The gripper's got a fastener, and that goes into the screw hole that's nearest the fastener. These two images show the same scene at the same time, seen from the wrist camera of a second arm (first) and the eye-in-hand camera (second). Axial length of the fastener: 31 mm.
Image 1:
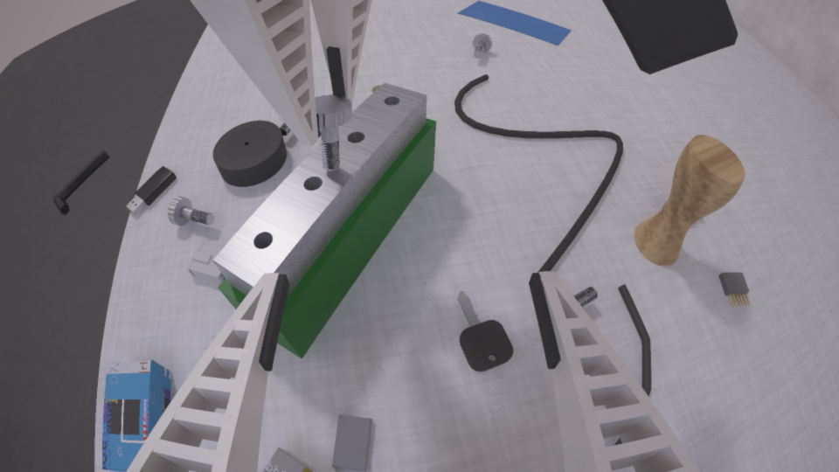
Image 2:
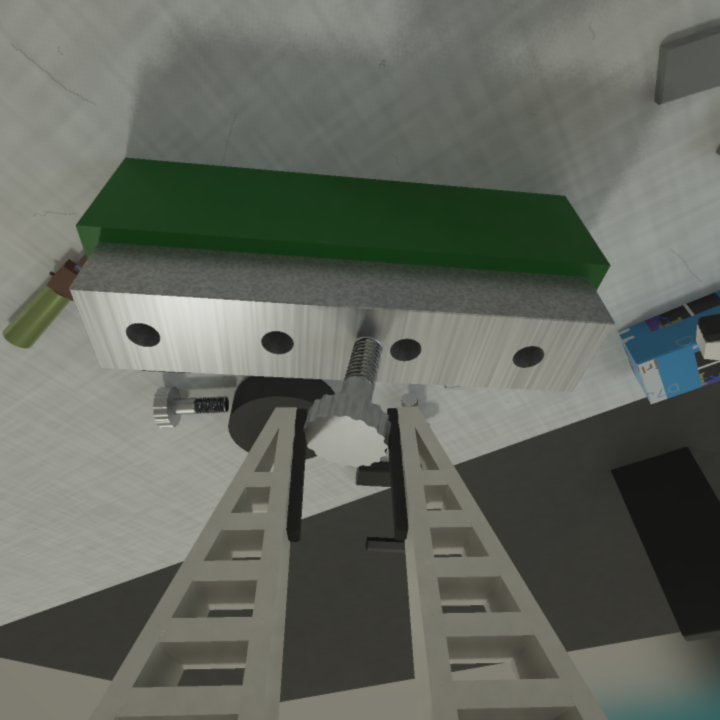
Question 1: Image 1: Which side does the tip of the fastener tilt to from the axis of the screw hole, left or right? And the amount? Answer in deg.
left, 8°

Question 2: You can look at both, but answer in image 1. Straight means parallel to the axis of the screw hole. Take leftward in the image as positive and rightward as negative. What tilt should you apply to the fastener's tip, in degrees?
-8°

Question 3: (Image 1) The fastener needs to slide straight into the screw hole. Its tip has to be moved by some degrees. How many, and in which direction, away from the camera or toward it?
9 degrees, away from the camera.

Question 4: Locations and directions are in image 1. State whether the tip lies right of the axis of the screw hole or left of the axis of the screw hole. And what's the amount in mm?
right, 9.8 mm

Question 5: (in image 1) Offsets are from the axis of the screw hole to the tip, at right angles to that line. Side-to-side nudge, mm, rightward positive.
-9.8 mm

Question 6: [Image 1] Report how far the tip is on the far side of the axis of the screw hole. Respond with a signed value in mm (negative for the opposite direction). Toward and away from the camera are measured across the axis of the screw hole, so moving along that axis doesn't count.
5.2

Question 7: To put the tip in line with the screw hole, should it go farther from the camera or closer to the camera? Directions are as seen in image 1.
closer

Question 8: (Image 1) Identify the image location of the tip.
(331, 166)

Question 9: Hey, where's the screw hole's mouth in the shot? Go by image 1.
(312, 183)

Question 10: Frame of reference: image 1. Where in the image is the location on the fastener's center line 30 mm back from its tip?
(328, 106)

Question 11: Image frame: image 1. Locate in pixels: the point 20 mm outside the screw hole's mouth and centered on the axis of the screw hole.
(304, 150)

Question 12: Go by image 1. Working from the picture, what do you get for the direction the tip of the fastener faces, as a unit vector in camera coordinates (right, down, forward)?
[-0.09, 0.72, 0.69]

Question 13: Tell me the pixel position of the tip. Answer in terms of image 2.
(368, 346)

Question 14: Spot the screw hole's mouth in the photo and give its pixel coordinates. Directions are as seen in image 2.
(405, 350)

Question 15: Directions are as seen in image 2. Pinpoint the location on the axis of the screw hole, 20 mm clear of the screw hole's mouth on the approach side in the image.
(412, 407)

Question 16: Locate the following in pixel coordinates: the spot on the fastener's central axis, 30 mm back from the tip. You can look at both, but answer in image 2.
(345, 438)

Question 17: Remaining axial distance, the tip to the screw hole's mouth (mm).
2.5 mm

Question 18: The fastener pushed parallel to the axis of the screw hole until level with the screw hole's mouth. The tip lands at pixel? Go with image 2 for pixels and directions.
(368, 340)

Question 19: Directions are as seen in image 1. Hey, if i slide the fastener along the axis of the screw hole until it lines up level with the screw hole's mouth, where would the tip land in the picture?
(332, 170)

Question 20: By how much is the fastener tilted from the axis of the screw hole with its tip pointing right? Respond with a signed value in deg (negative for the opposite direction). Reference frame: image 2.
12

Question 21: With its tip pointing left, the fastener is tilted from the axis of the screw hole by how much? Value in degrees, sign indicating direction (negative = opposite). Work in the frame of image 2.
-12
